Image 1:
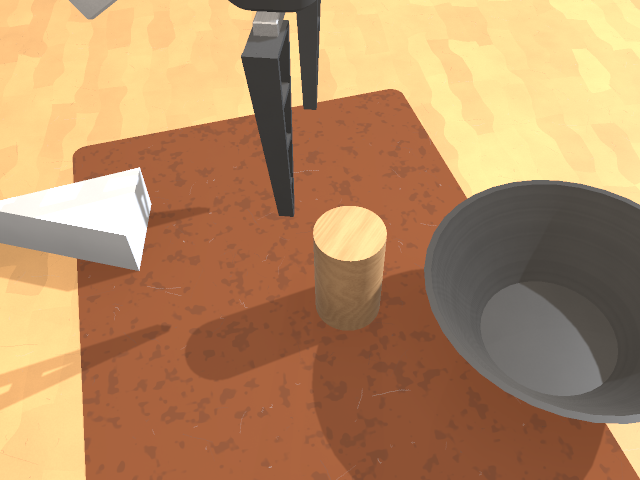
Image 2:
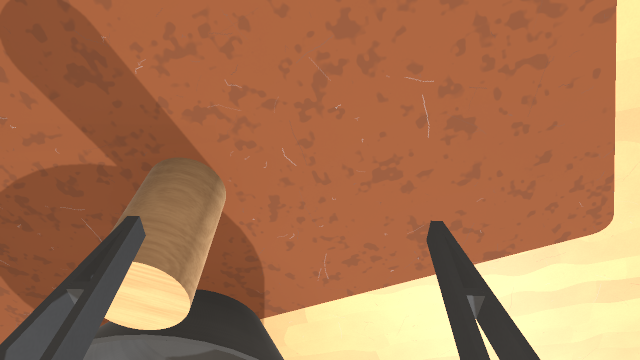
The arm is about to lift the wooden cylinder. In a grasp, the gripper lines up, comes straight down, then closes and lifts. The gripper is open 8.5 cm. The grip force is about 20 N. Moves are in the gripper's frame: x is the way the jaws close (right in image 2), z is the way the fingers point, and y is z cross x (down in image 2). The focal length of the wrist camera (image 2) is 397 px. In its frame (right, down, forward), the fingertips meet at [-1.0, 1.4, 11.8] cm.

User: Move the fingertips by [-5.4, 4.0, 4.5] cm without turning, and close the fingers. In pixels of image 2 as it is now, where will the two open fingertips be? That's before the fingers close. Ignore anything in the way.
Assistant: [80, 223] and [270, 226]

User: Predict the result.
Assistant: It's held firmly, and lifts cleanly.

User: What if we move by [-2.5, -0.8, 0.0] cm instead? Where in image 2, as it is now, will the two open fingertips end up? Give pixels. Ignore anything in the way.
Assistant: [48, 204] and [344, 209]
